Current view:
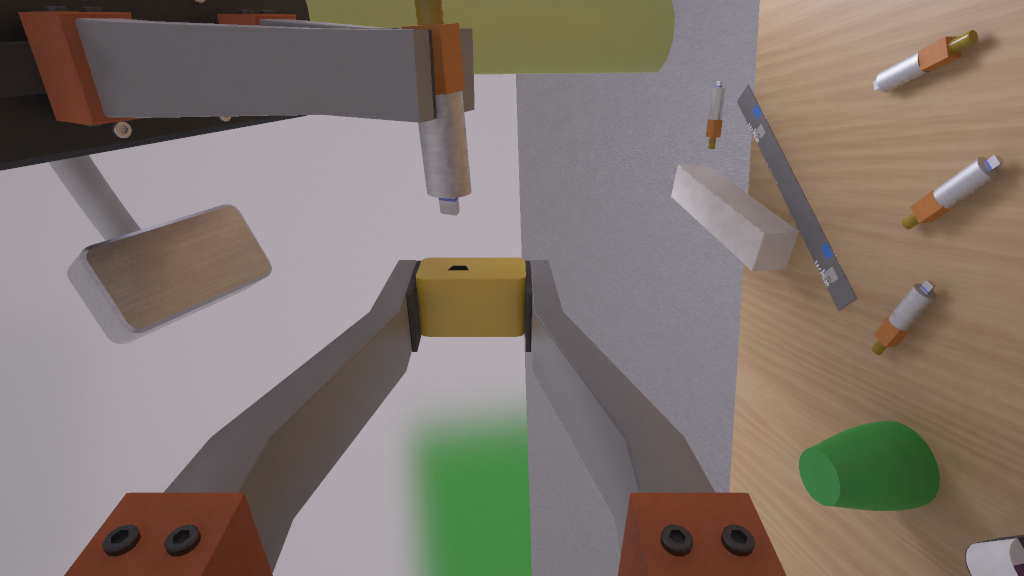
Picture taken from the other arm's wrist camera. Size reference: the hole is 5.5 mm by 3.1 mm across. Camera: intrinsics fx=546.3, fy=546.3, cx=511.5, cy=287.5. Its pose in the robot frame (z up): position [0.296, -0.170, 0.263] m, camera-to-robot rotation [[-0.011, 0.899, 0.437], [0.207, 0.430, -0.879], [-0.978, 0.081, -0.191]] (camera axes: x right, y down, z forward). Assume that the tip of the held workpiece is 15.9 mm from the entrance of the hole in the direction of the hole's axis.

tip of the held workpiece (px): (451, 213)
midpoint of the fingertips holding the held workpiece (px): (447, 73)
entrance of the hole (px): (458, 267)

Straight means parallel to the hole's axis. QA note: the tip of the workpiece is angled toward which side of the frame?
Right

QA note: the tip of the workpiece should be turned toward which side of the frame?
Left

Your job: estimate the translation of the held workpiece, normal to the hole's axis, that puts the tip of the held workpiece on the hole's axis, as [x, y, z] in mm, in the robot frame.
[0.0, -1.4, -1.4]
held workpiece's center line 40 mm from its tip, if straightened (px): (442, 39)

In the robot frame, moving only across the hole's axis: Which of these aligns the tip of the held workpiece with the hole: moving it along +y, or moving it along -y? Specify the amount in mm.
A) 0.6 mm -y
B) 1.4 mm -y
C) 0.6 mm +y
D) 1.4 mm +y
B
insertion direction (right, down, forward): [0.00, 0.90, 0.44]
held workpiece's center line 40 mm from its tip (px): (432, 40)

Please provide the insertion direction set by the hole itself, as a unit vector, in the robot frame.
[1.00, 0.00, -0.01]

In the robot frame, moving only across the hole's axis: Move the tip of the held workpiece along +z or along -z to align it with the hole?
-z

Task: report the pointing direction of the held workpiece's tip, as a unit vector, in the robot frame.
[1.00, -0.02, -0.07]

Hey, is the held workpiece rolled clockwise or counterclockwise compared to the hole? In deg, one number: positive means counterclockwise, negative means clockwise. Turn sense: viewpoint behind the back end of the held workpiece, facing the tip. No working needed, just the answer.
-28

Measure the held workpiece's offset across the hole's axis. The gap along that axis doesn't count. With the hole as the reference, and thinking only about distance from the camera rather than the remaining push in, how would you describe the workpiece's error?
Closer to the camera than the target
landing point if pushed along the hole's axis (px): (454, 270)
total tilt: 3°
